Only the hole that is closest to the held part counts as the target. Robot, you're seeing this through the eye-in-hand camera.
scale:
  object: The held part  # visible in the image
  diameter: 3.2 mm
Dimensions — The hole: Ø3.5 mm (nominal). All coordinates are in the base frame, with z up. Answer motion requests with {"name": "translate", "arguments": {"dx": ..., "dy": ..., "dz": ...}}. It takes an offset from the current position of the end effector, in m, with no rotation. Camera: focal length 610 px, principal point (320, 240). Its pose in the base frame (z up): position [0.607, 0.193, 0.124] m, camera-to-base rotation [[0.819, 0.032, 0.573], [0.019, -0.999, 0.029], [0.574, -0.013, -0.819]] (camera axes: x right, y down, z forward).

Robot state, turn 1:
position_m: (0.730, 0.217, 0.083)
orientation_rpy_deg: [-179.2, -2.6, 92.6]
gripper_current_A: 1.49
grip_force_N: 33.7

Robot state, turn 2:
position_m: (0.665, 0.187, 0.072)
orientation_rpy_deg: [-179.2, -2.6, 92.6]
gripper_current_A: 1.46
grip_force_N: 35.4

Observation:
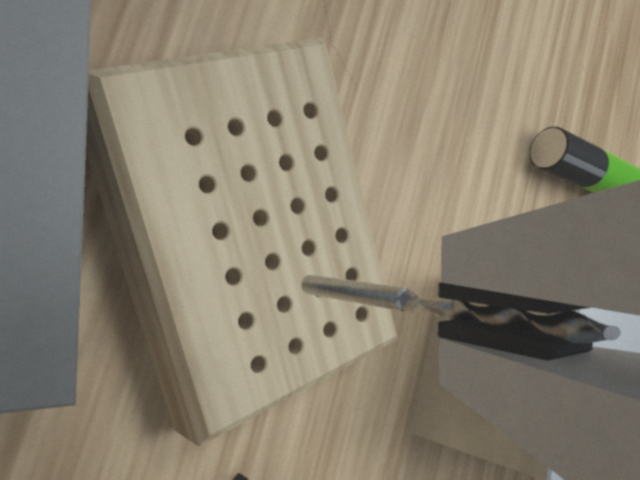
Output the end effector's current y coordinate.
0.187 m
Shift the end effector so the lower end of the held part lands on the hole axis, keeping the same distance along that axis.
{"name": "translate", "arguments": {"dx": -0.001, "dy": 0.000, "dz": 0.000}}
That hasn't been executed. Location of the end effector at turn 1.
(0.730, 0.217, 0.083)
